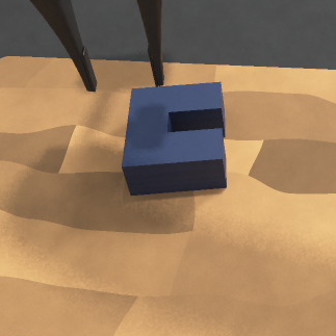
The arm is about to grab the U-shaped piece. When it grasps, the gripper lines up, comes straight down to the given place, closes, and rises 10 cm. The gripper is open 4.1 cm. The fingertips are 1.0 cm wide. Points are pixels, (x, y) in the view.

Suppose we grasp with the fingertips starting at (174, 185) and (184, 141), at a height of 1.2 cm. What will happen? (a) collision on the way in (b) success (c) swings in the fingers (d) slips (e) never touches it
b
